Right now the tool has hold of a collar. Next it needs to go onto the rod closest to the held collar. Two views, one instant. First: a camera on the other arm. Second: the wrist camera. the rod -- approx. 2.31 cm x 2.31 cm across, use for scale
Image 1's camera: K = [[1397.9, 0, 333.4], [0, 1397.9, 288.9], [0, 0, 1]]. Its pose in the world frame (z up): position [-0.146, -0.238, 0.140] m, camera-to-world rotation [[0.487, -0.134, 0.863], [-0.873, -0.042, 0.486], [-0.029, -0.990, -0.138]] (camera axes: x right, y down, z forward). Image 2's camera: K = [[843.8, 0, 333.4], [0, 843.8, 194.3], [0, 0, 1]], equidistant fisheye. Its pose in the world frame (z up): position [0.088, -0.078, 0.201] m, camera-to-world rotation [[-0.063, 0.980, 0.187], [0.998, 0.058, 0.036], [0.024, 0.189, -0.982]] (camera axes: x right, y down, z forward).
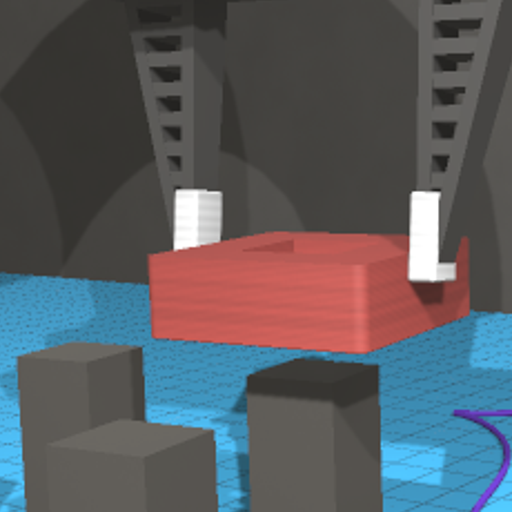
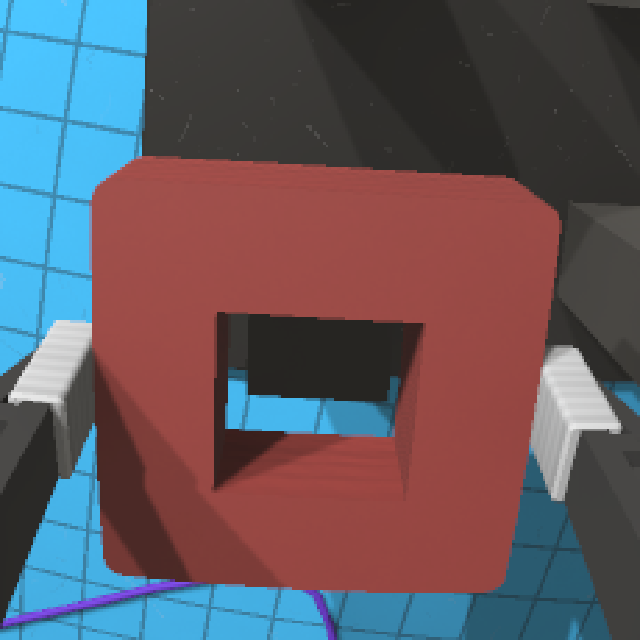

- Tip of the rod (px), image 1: (313, 370)
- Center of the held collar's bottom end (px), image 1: (315, 326)
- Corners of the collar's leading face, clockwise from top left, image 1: (146, 338), (275, 303), (473, 314), (364, 355)
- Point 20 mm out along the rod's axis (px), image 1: (310, 286)
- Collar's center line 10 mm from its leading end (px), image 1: (313, 283)
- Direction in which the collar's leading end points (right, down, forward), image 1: [0.03, 0.99, 0.14]
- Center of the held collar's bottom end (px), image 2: (315, 356)
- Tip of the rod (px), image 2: (321, 333)
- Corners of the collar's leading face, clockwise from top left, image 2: (125, 154), (525, 178), (479, 522), (129, 505)
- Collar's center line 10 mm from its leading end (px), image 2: (315, 384)
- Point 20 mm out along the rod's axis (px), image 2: (322, 383)
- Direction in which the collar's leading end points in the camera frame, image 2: [-0.02, -0.19, 0.98]
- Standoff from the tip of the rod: 10.6 mm
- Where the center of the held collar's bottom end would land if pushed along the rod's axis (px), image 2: (314, 331)
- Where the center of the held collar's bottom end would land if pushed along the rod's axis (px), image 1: (316, 370)
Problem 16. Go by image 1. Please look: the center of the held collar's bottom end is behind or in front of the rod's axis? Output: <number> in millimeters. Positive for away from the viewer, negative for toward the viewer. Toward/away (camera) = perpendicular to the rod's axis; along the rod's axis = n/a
-0.6
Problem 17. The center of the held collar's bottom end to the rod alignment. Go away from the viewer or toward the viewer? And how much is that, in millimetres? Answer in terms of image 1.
0.6 mm away
